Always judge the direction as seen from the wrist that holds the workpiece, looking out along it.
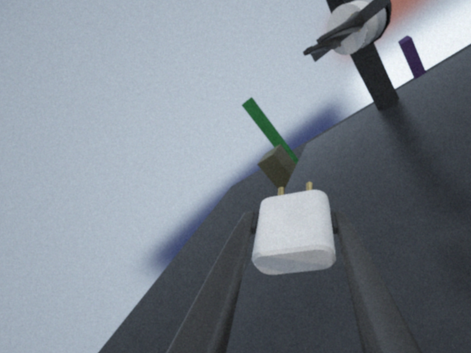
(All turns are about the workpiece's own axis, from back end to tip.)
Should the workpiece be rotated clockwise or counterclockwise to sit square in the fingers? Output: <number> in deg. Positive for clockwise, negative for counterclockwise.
14

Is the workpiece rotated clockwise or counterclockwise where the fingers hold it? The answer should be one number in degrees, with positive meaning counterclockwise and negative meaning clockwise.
14
